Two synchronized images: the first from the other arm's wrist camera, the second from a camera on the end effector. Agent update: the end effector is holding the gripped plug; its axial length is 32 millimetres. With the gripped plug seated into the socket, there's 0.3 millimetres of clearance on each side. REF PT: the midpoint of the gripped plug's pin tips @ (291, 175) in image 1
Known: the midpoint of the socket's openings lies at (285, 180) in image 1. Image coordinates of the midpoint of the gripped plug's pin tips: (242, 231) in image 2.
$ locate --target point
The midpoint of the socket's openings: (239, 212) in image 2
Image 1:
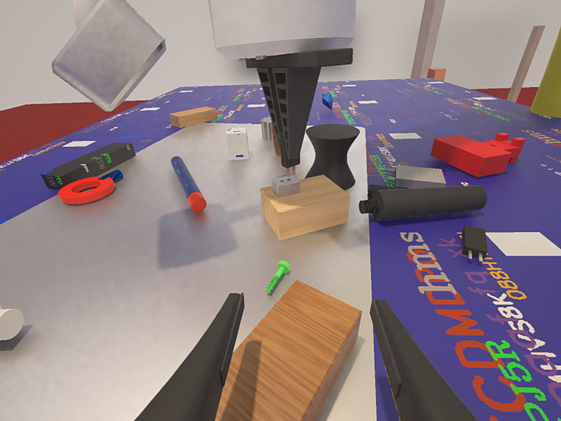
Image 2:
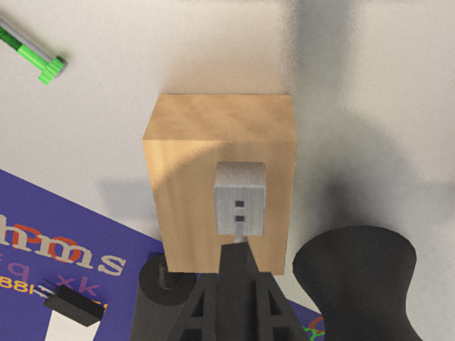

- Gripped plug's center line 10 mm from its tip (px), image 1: (290, 162)
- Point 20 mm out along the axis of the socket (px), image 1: (284, 152)
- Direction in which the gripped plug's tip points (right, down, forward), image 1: [0.04, 0.84, 0.54]
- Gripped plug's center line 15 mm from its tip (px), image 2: (239, 284)
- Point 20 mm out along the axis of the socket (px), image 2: (236, 283)
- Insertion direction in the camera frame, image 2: [0.06, -0.64, 0.77]
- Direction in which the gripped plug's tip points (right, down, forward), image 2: [0.07, -0.63, 0.77]
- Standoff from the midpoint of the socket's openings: 2 mm
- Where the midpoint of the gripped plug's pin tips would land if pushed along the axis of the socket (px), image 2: (242, 225)
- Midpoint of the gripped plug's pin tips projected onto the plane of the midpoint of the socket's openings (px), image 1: (291, 178)
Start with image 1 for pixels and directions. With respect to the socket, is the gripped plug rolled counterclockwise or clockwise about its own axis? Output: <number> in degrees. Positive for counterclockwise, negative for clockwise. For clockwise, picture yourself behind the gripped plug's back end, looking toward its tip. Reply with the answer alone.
+14.5
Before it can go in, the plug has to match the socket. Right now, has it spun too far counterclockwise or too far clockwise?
counterclockwise
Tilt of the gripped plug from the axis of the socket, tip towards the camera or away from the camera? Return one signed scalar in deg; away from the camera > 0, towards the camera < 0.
+0.8
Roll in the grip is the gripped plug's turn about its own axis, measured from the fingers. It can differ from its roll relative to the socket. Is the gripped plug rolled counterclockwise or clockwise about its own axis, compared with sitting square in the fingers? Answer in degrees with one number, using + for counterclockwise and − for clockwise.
+14.5
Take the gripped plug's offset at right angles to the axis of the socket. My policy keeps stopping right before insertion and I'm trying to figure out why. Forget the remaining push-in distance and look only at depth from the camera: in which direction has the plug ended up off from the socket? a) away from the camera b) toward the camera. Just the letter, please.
a
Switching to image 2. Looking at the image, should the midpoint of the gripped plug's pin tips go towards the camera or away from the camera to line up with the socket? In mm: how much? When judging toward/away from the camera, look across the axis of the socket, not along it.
5 mm towards
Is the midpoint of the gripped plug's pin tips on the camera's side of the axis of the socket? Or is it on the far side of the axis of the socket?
Far side
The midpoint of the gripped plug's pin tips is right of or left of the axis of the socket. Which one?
Right
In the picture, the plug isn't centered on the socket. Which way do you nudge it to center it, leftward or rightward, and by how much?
Leftward, 1 mm
